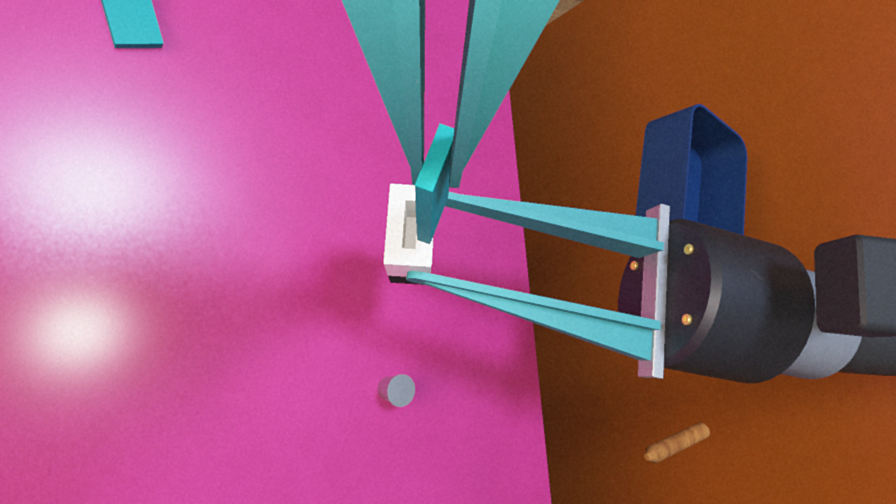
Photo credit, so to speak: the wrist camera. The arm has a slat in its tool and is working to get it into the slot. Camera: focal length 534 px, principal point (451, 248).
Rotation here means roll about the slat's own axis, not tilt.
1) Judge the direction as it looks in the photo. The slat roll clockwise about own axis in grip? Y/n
Yes
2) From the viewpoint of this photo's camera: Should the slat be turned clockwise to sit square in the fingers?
No
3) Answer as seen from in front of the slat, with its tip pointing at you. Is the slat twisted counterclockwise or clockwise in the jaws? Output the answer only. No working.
Counterclockwise
